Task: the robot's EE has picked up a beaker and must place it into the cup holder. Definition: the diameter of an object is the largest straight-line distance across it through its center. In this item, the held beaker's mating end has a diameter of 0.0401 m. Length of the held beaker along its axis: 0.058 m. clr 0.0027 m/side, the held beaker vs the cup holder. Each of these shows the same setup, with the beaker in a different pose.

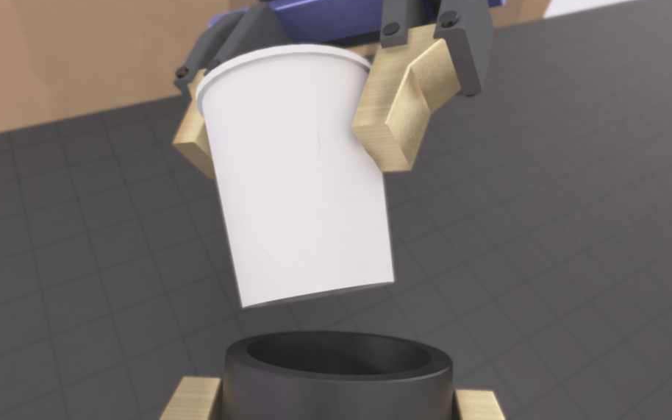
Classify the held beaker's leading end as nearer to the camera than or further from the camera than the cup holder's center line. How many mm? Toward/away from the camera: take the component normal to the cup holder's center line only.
further, 6 mm
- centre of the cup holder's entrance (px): [339, 350]
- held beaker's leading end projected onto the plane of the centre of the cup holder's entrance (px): [316, 343]

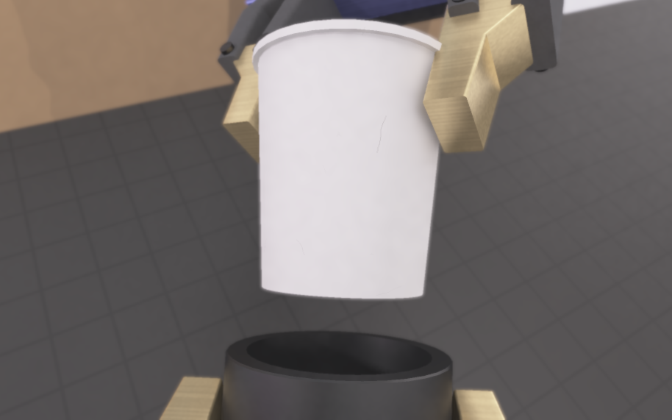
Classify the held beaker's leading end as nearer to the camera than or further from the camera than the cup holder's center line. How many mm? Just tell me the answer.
0 mm
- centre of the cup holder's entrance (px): [339, 350]
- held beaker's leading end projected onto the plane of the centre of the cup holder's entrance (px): [339, 350]

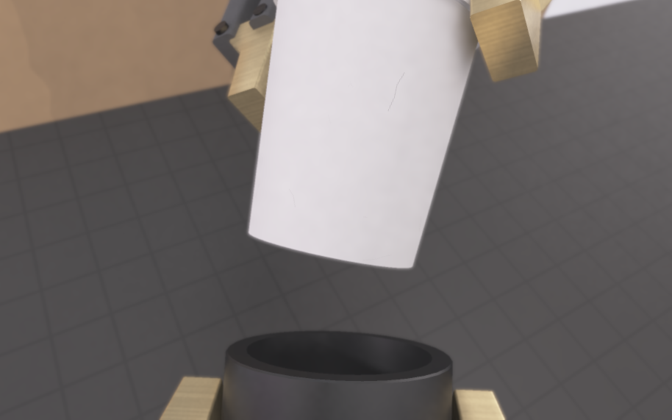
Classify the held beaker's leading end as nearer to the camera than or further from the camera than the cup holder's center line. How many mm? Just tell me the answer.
nearer, 5 mm
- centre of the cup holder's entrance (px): [339, 350]
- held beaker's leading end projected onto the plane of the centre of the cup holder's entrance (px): [325, 354]

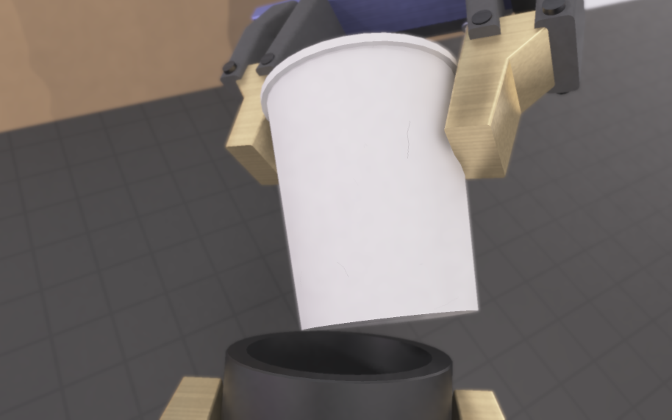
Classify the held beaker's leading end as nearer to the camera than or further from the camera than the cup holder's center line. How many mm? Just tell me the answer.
nearer, 10 mm
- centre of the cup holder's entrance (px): [339, 350]
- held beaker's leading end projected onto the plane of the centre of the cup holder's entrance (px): [387, 362]

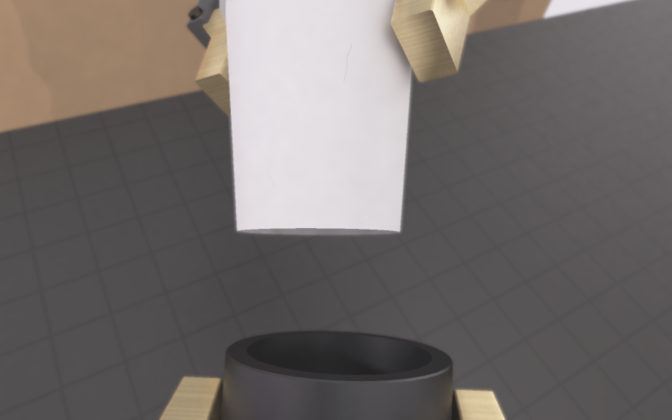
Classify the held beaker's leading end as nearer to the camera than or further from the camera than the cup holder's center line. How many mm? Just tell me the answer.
nearer, 3 mm
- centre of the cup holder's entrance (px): [339, 350]
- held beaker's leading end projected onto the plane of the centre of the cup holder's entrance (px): [313, 351]

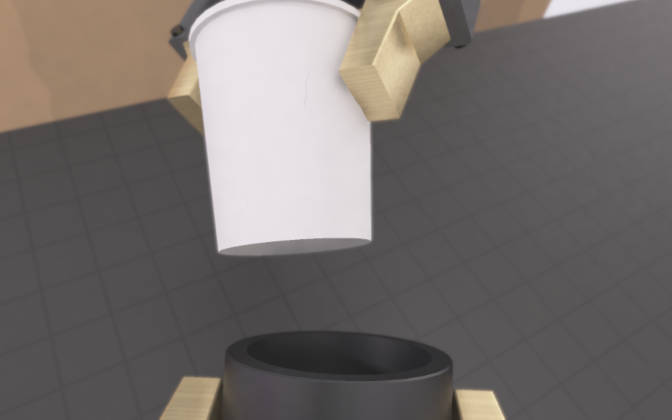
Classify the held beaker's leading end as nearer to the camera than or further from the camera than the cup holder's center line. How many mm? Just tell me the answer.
further, 6 mm
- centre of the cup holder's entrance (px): [339, 350]
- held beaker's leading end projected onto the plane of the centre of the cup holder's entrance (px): [290, 343]

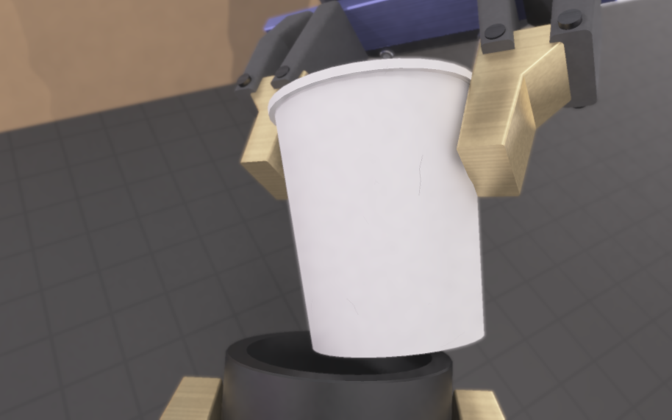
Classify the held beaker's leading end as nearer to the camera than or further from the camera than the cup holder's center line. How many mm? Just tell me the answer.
nearer, 5 mm
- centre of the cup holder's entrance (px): [339, 350]
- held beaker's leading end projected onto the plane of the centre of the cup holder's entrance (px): [396, 358]

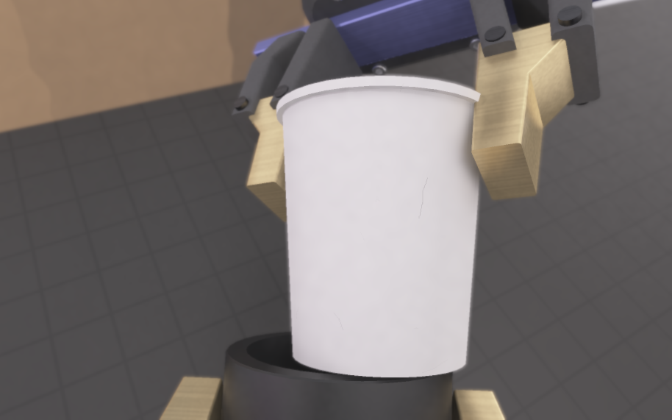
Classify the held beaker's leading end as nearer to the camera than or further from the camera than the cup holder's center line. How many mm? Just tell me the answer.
nearer, 6 mm
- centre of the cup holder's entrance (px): [339, 350]
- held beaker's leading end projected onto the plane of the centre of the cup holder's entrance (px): [378, 358]
